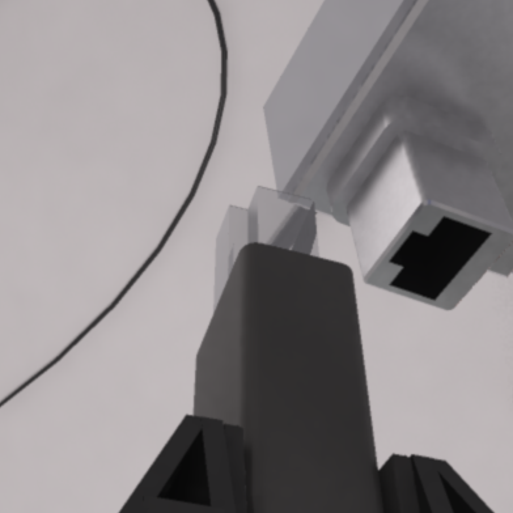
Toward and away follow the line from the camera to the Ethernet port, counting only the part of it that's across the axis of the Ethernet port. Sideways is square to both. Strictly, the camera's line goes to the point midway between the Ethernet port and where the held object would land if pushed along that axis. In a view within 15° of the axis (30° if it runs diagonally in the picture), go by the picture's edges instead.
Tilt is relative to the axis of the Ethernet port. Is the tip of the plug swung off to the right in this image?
Yes.
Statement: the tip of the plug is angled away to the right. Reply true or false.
true
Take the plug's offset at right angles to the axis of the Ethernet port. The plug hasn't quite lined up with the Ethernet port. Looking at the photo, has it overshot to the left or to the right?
It has overshot to the left.
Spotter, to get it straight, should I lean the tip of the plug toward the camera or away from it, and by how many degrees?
Toward the camera, 3°
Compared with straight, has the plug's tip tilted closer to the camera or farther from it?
Farther from the camera.
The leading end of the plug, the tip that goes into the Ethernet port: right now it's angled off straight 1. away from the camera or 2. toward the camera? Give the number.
1
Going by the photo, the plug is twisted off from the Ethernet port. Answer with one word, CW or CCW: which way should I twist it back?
CW
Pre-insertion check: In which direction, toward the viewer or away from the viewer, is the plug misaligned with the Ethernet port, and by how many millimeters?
Toward the viewer, 17.6 mm
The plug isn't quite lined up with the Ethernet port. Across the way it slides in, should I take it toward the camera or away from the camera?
away
